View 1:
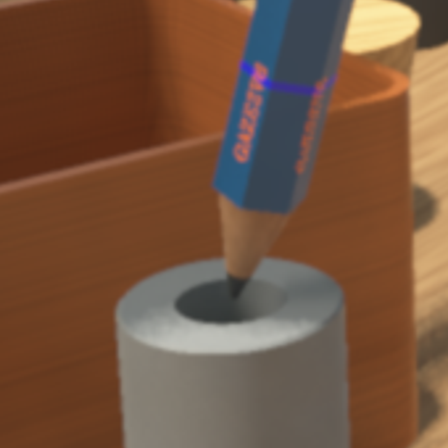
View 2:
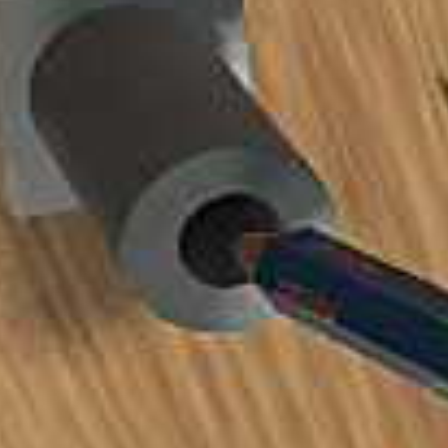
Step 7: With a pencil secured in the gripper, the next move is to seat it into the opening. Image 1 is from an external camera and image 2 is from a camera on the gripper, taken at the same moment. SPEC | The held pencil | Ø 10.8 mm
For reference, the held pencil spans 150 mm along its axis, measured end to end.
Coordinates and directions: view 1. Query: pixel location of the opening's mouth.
[231, 300]
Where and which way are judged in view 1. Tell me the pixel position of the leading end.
[233, 296]
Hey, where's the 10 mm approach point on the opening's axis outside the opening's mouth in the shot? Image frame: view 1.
[226, 221]
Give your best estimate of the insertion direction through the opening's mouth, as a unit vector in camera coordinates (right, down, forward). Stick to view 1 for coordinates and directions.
[-0.01, 0.95, 0.31]
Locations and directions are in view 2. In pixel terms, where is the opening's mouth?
[231, 241]
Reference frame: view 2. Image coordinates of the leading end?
[229, 238]
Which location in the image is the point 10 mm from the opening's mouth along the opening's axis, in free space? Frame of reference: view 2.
[257, 277]
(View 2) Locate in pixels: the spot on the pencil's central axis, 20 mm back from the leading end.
[320, 282]
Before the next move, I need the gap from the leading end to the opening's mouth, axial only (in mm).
0.3
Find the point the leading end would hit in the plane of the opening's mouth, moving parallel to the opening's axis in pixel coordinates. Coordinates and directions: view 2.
[229, 237]
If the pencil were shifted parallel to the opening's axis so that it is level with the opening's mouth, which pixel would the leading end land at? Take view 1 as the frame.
[233, 298]
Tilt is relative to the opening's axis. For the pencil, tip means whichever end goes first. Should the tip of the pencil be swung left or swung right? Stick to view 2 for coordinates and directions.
It should be swung right.
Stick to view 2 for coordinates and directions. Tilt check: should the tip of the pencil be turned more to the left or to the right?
right
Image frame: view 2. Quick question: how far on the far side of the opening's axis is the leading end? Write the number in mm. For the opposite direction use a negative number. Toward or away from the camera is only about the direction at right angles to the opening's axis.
-0.7
